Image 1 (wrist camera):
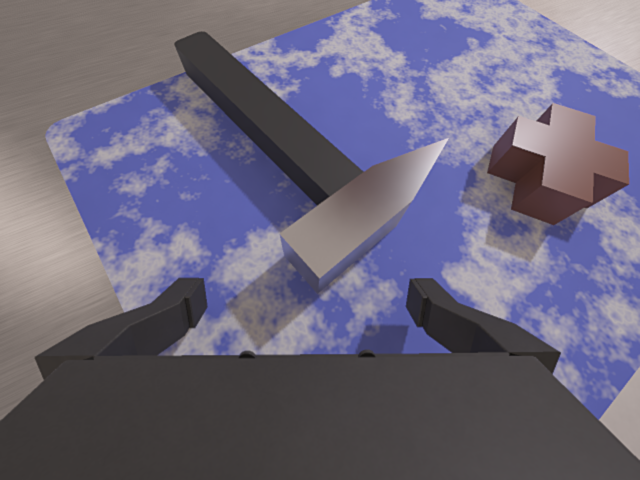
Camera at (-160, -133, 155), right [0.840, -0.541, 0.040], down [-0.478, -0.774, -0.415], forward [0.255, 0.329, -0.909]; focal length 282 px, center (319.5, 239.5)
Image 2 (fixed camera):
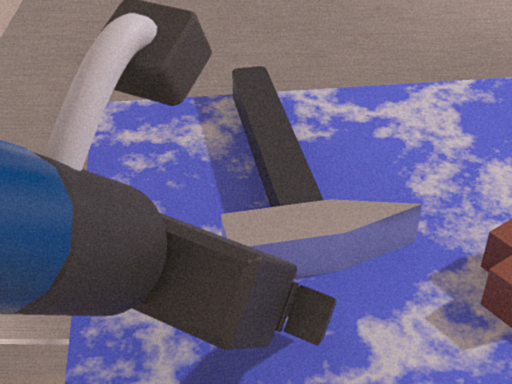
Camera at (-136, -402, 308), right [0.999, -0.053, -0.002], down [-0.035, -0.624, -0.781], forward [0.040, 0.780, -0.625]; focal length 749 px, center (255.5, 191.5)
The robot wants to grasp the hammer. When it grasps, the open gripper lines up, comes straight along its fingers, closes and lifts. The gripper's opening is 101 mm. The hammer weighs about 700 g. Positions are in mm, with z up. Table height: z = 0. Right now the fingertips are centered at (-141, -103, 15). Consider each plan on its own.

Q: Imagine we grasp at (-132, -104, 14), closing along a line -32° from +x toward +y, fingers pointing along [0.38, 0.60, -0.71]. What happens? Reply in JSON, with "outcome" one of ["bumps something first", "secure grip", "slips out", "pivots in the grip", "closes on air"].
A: {"outcome": "slips out"}

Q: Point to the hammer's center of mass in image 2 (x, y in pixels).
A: (301, 229)

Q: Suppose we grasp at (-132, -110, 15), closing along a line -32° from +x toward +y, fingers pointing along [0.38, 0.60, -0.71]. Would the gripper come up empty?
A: Yes

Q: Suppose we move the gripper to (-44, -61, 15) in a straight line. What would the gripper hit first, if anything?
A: The hammer
